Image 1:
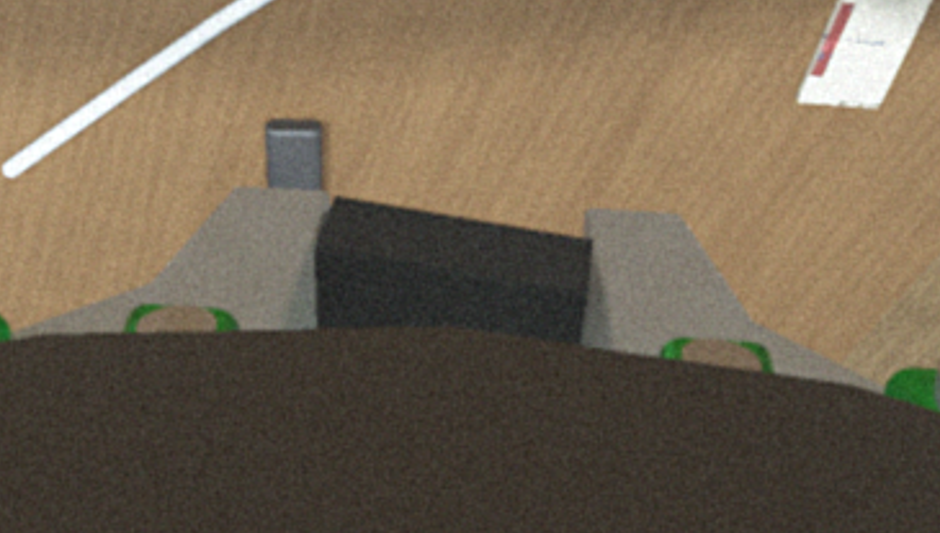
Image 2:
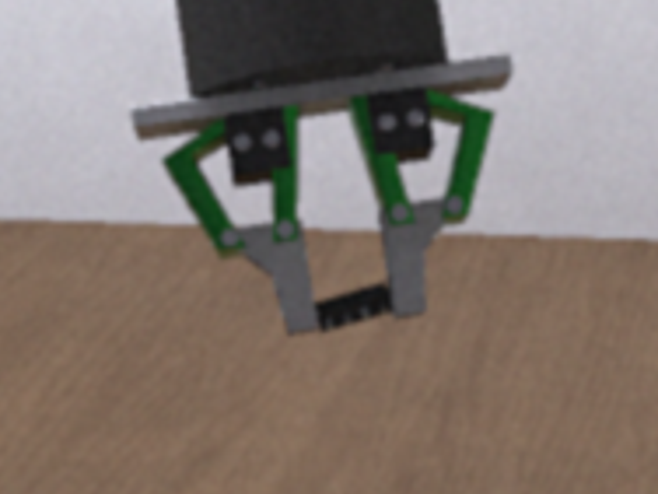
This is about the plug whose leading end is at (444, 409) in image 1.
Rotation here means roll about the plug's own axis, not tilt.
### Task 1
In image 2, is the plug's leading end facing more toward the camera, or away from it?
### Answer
Toward

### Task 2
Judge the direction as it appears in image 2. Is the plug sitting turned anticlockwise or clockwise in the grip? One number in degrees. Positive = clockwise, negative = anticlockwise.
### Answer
-8
